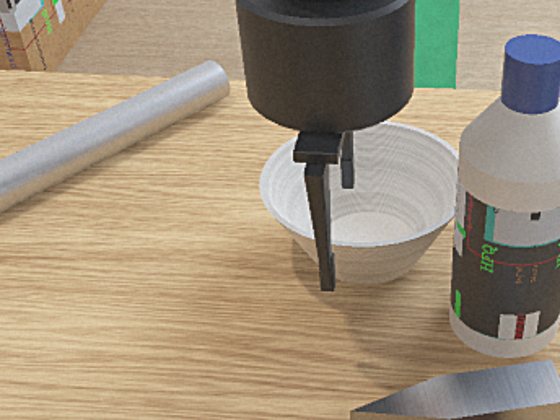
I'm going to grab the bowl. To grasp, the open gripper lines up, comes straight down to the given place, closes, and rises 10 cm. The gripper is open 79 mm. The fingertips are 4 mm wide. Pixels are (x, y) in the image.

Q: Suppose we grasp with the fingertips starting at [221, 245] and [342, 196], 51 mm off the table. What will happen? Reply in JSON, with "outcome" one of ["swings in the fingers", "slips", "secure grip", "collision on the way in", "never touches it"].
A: {"outcome": "swings in the fingers"}
